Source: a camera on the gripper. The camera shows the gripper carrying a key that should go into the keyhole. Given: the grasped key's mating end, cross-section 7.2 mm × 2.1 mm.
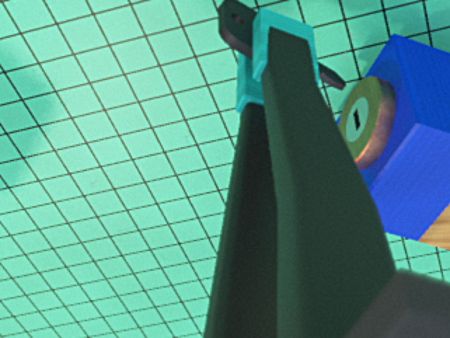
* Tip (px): [343, 86]
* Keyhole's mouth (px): [356, 119]
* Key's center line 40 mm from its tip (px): [227, 19]
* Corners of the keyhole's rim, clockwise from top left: [357, 107], [360, 125], [356, 131], [353, 113]
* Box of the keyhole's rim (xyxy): [353, 107, 360, 131]
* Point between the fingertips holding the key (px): [274, 40]
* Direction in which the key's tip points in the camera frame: [0.81, 0.46, 0.35]
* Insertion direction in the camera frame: [0.92, 0.30, 0.24]
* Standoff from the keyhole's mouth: 6 mm
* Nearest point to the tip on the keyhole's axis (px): [337, 113]
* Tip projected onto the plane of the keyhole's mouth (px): [363, 92]

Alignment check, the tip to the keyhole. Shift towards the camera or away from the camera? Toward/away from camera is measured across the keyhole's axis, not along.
Towards

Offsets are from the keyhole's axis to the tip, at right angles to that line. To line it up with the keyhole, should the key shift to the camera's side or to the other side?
the camera's side

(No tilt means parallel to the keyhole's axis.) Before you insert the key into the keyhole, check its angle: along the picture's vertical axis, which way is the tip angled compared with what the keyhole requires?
Down

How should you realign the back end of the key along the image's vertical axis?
Tilt it down

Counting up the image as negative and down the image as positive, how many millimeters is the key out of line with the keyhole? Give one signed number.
-8 mm

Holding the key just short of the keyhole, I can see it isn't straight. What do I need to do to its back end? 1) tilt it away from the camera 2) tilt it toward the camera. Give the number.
1
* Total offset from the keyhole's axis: 8 mm
